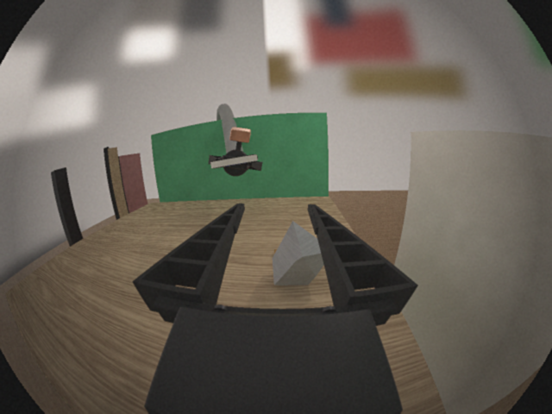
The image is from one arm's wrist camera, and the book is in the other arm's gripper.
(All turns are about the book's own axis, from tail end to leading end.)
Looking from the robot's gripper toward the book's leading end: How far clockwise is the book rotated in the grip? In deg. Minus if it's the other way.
17

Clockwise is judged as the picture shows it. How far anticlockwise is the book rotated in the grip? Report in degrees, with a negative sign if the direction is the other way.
17

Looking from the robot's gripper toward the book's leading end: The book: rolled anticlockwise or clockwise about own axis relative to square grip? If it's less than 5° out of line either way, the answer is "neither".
clockwise

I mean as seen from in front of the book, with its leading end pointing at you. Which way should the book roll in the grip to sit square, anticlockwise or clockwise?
clockwise
